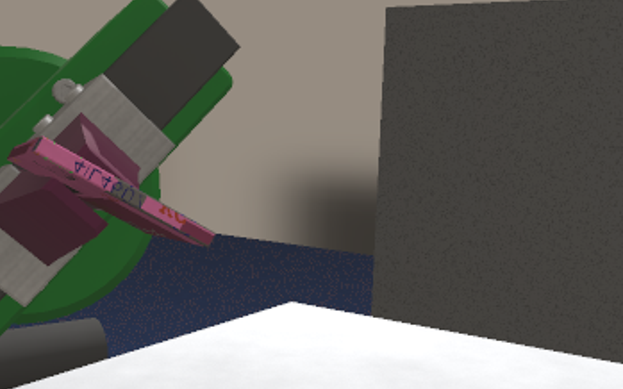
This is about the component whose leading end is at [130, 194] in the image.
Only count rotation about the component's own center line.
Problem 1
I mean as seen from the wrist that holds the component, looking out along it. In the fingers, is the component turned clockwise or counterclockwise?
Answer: clockwise
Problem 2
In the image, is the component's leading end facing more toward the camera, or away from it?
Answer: toward
